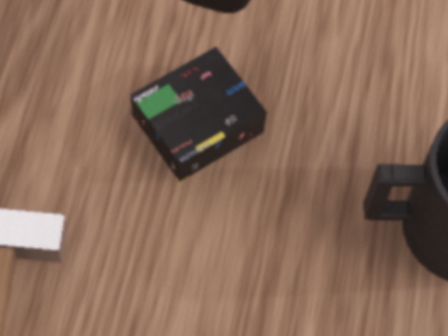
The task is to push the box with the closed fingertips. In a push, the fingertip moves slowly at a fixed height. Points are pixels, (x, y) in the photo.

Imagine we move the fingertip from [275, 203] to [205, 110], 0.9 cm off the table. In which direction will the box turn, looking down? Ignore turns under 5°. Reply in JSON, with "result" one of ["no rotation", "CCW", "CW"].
{"result": "CCW"}
